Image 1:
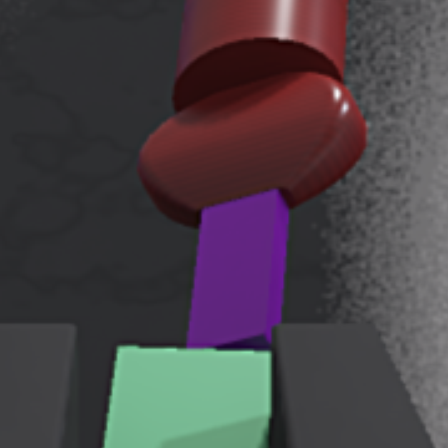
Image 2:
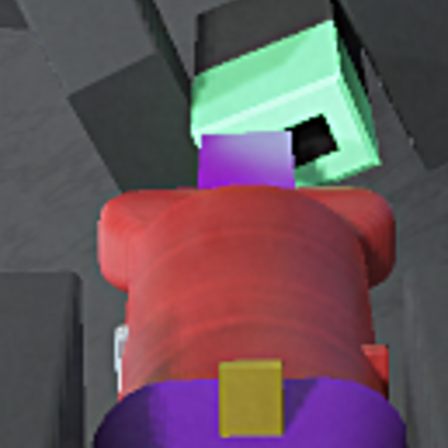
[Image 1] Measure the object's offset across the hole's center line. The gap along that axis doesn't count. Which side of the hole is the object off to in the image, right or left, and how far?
Right, 2 mm
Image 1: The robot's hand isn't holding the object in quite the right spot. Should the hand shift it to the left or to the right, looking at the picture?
It should shift it to the left.
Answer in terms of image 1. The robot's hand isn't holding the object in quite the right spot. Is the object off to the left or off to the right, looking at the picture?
It's off to the right.
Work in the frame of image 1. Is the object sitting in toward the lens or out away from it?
in
